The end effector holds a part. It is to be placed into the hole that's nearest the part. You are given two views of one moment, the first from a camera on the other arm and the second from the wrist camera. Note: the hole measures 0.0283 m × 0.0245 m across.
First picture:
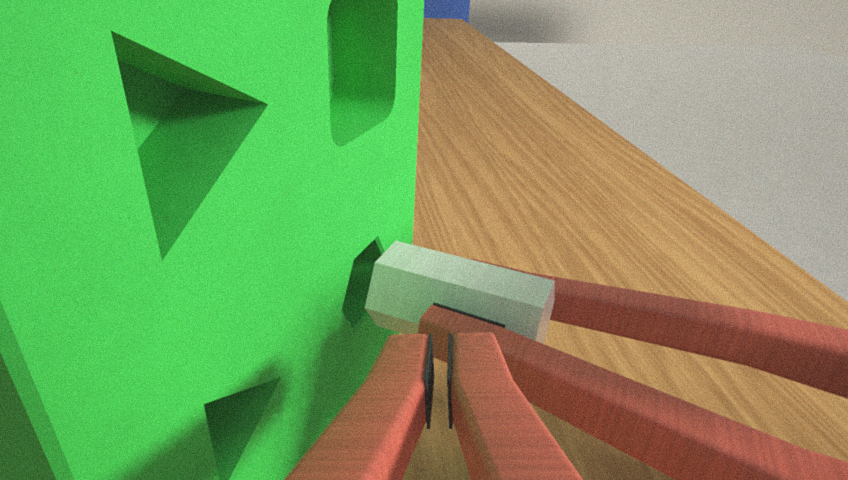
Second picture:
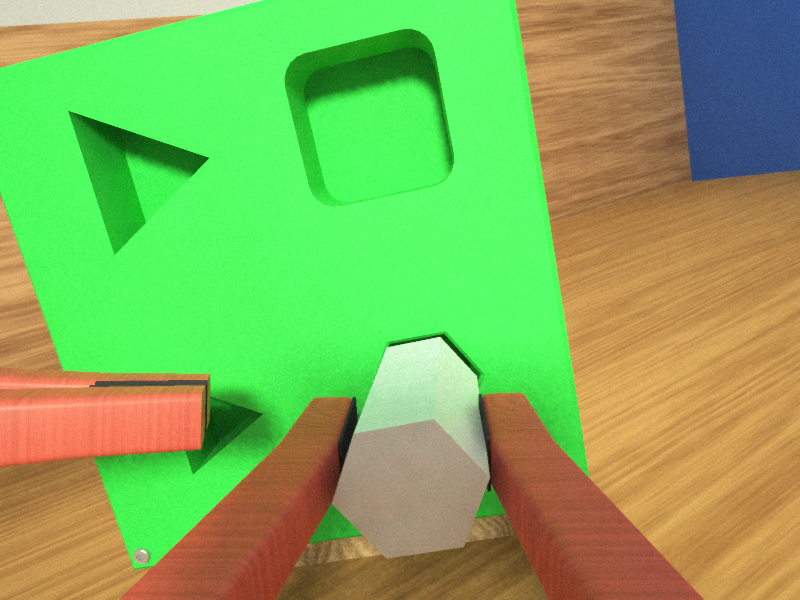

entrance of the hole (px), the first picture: (366, 283)
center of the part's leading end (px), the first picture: (386, 283)
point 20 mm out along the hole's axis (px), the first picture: (426, 301)
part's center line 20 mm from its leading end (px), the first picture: (448, 300)
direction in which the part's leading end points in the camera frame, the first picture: [-0.91, -0.23, 0.34]
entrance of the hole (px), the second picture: (426, 385)
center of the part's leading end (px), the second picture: (423, 386)
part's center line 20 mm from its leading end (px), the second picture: (418, 420)
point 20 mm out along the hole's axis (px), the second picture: (424, 418)
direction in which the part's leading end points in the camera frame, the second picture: [0.09, -0.21, 0.97]
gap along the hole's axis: 6.8 mm
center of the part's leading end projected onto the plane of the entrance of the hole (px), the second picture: (424, 376)
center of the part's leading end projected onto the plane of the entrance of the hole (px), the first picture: (366, 277)
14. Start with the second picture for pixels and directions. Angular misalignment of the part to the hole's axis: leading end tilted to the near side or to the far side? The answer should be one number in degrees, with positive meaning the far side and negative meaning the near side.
1
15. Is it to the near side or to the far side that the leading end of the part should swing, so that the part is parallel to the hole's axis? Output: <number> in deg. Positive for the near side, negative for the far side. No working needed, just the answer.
1
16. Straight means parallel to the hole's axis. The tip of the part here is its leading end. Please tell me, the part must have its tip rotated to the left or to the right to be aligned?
To the left.
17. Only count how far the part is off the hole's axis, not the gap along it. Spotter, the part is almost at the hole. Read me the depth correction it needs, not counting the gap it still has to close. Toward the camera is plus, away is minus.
-2.3 mm
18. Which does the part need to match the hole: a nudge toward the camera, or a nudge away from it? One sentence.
It needs a nudge away from the camera.
